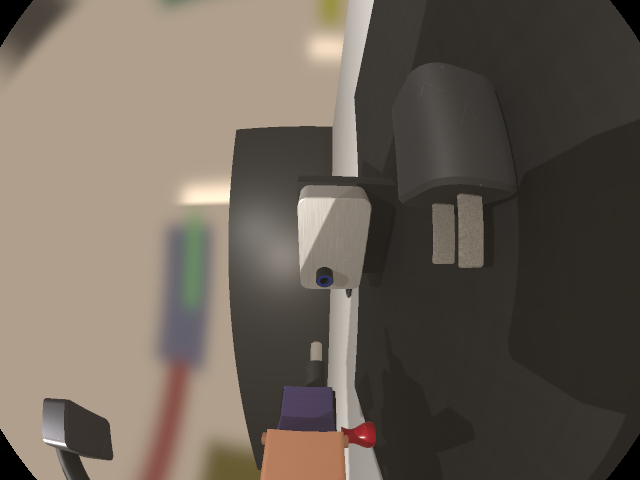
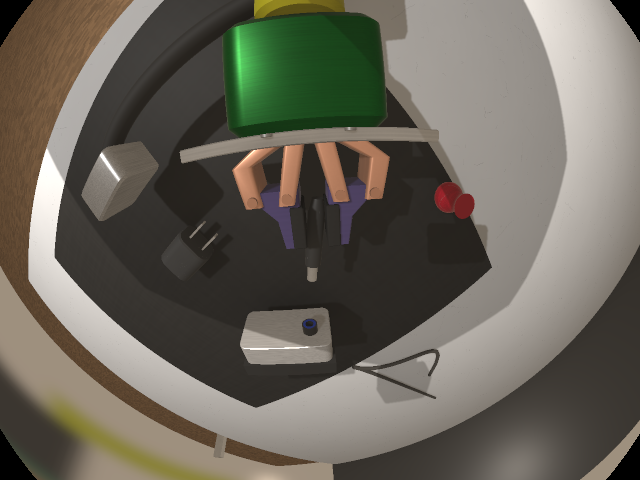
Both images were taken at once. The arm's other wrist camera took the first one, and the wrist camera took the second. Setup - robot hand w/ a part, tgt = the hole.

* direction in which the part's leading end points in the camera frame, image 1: [0.00, -0.65, 0.76]

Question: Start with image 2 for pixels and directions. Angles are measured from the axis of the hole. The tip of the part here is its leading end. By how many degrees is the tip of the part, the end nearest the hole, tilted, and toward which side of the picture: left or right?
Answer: 8.2° to the left

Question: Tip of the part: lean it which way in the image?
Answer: Right
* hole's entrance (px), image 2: (309, 323)
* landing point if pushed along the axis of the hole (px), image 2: (317, 327)
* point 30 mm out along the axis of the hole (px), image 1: (325, 320)
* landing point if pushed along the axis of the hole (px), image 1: (317, 287)

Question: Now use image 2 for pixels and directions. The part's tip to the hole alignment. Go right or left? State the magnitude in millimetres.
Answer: left, 5.0 mm
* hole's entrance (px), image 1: (324, 281)
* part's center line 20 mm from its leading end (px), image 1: (315, 380)
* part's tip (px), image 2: (311, 280)

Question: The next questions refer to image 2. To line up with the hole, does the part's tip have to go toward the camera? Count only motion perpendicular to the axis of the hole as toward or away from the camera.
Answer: no

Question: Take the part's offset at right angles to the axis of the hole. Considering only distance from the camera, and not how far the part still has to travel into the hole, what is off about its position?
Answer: It is too close to the camera
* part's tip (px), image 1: (316, 342)
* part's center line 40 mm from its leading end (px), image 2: (316, 213)
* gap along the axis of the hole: 40.5 mm
